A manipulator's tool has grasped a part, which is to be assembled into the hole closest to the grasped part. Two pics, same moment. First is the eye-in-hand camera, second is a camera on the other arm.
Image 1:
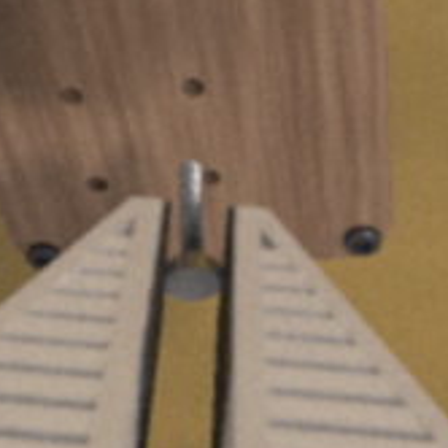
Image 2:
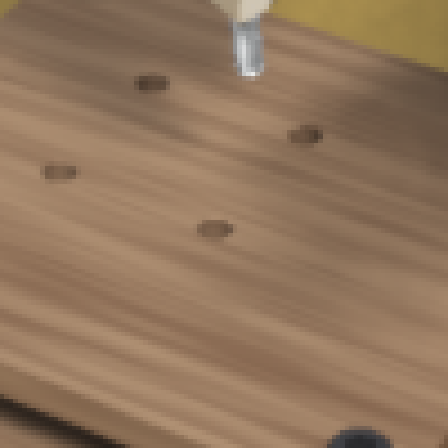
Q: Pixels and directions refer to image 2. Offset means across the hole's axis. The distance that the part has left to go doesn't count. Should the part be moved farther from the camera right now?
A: Yes
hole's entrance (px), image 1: [191, 88]
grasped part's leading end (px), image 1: [189, 167]
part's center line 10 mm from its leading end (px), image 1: [191, 223]
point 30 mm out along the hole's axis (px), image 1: [177, 226]
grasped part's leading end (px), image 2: [250, 69]
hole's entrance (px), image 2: [215, 227]
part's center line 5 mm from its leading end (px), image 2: [245, 29]
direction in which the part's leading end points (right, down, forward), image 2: [0.09, 0.80, 0.60]
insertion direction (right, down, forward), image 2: [-0.01, 0.82, 0.58]
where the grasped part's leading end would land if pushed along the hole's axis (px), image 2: [247, 253]
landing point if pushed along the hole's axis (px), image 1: [200, 61]

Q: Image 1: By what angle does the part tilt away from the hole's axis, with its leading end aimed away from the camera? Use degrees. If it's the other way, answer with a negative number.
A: -3

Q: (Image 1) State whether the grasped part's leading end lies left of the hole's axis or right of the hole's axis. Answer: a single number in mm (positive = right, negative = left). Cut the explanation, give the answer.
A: 1

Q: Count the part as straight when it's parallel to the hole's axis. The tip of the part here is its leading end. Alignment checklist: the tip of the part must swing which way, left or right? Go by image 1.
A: right

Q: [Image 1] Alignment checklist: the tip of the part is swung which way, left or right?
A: left
